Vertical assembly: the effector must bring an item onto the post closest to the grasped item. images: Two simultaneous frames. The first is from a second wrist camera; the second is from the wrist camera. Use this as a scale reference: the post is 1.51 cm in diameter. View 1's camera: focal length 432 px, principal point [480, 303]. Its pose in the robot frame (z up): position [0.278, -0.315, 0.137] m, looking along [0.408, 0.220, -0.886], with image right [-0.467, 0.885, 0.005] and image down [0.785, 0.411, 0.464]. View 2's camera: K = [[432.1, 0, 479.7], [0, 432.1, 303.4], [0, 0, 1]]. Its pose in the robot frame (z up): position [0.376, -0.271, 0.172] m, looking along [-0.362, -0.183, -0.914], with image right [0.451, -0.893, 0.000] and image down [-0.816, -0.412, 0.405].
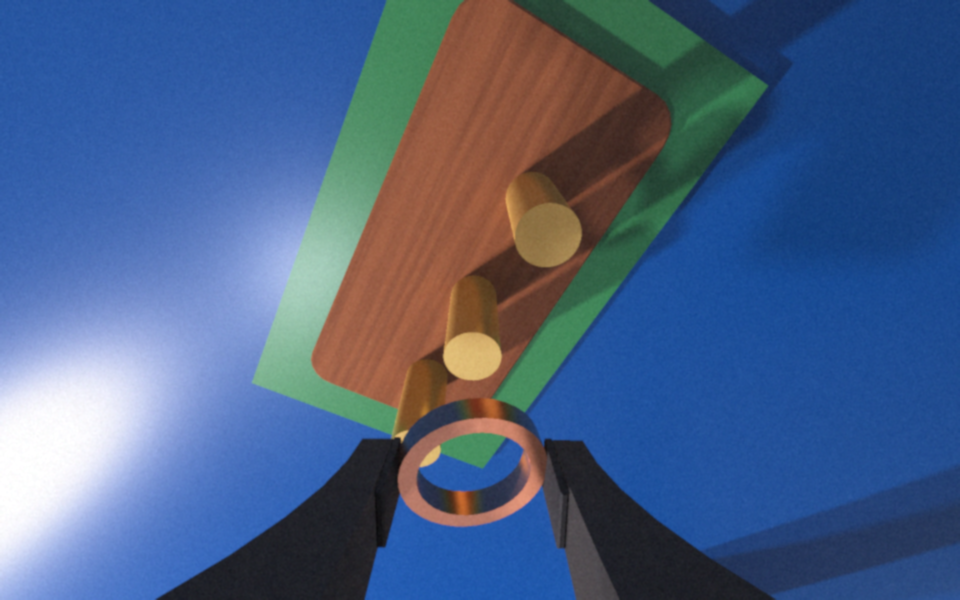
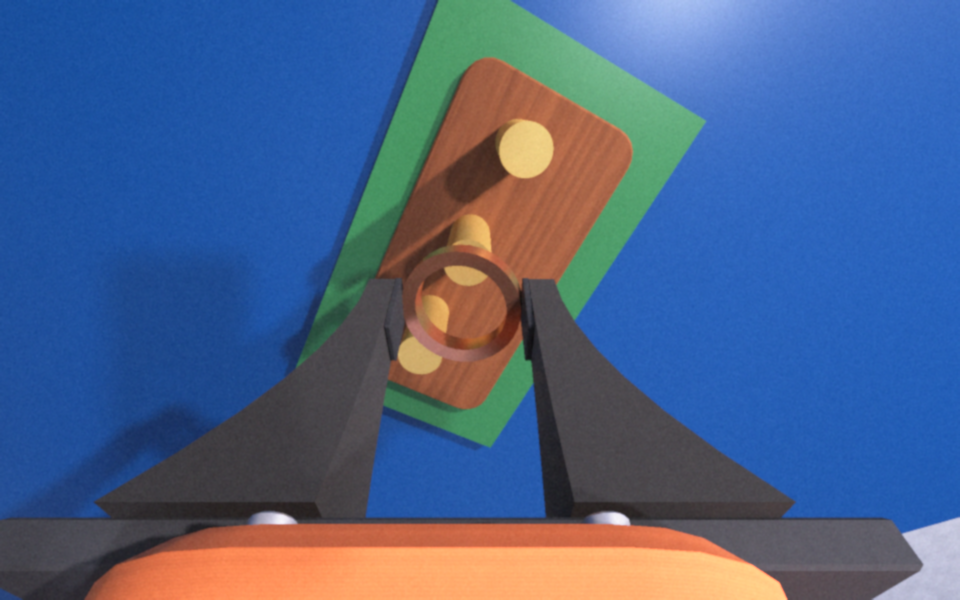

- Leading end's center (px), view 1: [470, 453]
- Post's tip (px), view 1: [472, 357]
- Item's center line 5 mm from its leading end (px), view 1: [474, 473]
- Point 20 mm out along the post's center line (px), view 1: [471, 408]
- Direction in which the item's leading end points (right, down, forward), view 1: [-0.14, -0.45, 0.88]
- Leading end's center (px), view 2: [464, 299]
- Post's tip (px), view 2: [467, 263]
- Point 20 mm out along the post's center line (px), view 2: [465, 286]
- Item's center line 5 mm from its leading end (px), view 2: [460, 308]
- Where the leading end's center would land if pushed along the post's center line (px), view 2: [467, 259]
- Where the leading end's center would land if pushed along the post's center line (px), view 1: [472, 360]
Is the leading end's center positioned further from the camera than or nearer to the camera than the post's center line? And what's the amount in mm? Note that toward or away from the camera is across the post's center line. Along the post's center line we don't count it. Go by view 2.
Nearer, 1.2 mm
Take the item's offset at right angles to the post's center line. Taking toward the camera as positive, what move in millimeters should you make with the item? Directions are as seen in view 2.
-1.2 mm
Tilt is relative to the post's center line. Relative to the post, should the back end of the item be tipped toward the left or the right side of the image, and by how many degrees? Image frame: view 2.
Toward the right side, 7.8 degrees
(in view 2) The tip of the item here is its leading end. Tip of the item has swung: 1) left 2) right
2
